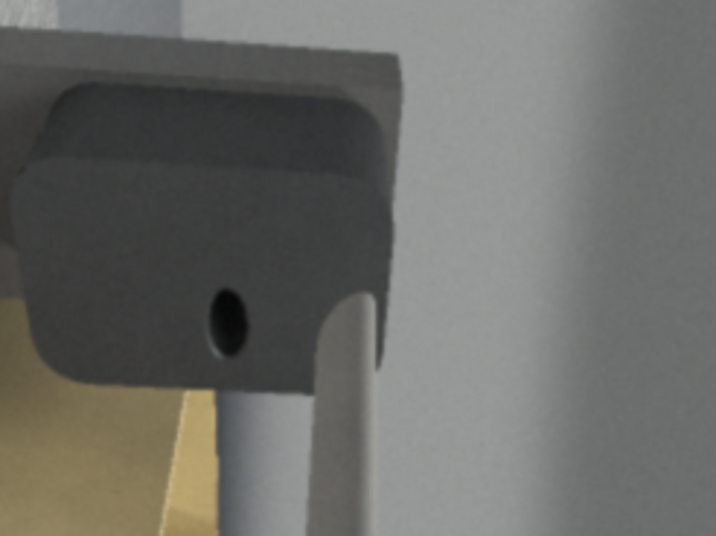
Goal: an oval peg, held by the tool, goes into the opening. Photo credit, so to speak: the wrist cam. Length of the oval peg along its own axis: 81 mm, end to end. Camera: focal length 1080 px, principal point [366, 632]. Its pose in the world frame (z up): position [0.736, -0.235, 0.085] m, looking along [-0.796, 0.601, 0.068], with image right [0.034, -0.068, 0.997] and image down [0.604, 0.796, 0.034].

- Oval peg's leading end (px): [345, 329]
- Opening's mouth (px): [227, 325]
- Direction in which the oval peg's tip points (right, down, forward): [0.00, -0.74, 0.67]
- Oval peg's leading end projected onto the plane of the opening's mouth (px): [343, 218]
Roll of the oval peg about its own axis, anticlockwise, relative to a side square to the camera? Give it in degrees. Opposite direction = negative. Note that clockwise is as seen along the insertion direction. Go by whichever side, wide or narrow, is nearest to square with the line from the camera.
-28
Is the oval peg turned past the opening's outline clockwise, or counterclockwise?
clockwise
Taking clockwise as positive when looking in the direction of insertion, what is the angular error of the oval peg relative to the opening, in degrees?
26°
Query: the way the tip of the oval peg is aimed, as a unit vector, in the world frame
[-0.98, -0.19, 0.02]
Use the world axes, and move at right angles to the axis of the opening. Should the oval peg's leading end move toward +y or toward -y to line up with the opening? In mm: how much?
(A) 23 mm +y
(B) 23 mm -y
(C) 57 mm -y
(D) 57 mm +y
A
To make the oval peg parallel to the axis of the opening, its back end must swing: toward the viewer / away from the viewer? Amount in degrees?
3 deg toward
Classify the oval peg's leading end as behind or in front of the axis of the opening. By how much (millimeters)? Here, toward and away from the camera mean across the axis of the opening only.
24 mm in front
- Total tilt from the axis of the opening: 3 deg
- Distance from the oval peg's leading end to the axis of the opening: 31 mm
